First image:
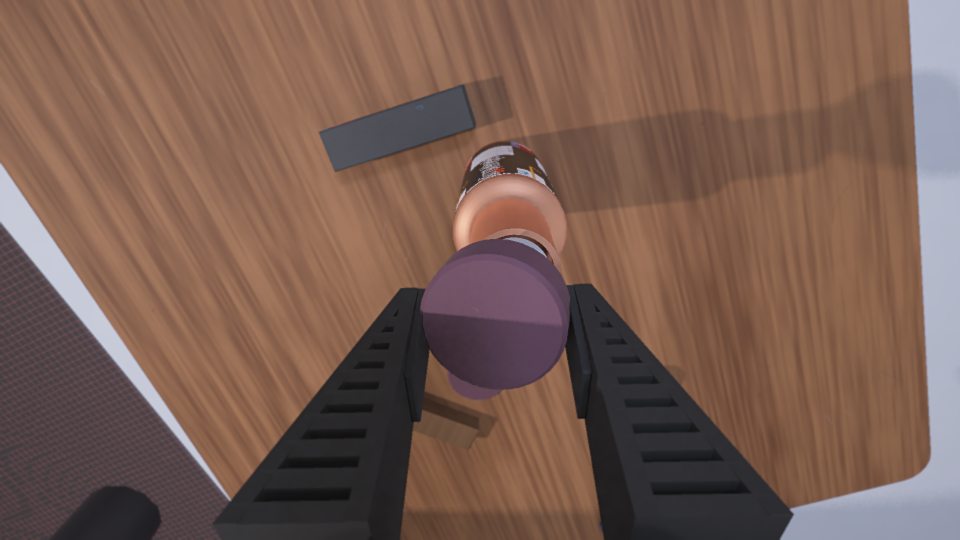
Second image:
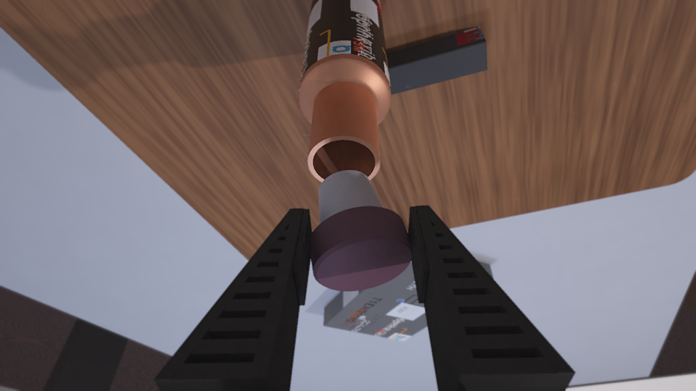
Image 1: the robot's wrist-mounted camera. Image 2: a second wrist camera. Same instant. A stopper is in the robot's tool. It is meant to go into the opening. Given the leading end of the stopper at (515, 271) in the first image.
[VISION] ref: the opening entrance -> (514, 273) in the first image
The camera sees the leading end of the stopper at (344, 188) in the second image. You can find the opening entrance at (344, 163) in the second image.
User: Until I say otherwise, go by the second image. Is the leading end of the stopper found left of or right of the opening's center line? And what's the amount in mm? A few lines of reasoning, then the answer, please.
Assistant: Leading end at (344, 188), opening at (344, 163)
Gap along the axis ≈ 8.8 mm
Pushed straight in, it lands at (344, 171)
Its miss has a component of 0.9 px right
Scale that way ≈ 2.7 px/mm
Offset = 0.9 / 2.7 = 0.3 mm
So: right, 0.3 mm
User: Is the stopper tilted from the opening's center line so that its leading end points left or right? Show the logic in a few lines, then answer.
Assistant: Leading end at (344, 188)
30 mm back along its center line: (362, 259)
If it were straight, that would be at (343, 260)
The difference has a component of 18.9 px right
At about 3.22 px/mm, that's 18.9 / 3.22 = 5.9 mm
Its rear end leans asin(5.9 / 30) = 11° that way, so its leading end points left
So: left
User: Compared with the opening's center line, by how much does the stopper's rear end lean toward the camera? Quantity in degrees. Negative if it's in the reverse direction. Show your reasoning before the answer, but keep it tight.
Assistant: If it were straight, the stopper would be seen about 48° from end-on
It's seen about 49° from end-on
Its rear end leans 49 - 48 = 1° away from the camera, so its leading end points toward the camera
So: -1
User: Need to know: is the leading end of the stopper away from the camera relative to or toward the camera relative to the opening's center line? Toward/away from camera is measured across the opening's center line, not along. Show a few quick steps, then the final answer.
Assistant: The second image: leading end at (344, 188), opening at (344, 163)
The first image: leading end at (515, 271), opening at (514, 273)
Let g be the gap along the axis, d the offset away from the second image's camera, and s the offset to the right in the second image
s ≈ 0.3 mm
In the second image it looks 9.0 mm out along the axis: 0.7 g + 0.71 d = 9.0
In the first image it looks -0.4 mm out along the axis: 0.37 g - 0.92 d - 0.14 s = -0.4
Solving: g = 8.9 mm, d = 3.9 mm
So: away
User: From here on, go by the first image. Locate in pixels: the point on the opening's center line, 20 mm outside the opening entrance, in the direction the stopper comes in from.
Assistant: (517, 303)
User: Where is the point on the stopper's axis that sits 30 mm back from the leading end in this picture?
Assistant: (493, 321)
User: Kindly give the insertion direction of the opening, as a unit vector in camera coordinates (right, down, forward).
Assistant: [0.00, -0.37, 0.93]
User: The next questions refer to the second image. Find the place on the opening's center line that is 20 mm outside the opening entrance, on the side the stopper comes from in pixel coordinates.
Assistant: (343, 205)
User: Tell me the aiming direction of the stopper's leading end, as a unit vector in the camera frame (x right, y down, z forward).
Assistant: [-0.20, -0.75, 0.63]
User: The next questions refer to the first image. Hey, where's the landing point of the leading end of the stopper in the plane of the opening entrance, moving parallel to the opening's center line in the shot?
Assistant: (513, 260)
